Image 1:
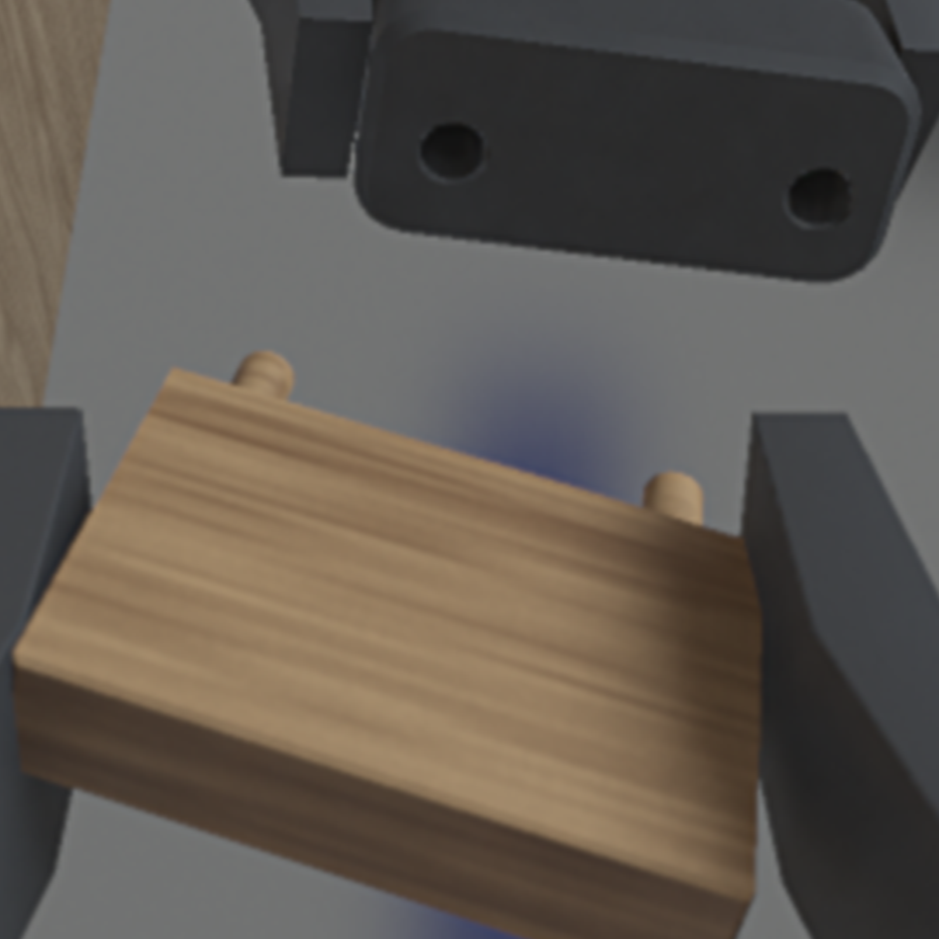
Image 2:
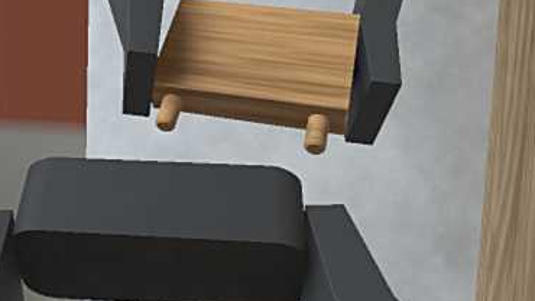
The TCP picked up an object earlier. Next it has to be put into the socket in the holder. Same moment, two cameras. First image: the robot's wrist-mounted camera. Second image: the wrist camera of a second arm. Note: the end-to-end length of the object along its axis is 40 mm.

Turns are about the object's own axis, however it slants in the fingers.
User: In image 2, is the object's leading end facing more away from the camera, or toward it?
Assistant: Toward
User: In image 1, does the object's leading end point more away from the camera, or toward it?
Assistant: Away
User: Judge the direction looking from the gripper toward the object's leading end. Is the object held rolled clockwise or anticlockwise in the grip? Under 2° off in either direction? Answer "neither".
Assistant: Clockwise
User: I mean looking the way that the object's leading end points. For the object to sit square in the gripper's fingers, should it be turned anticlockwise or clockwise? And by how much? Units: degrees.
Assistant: Anticlockwise, 12°
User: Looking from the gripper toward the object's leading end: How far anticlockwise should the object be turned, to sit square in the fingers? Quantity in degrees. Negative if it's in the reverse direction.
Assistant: 12
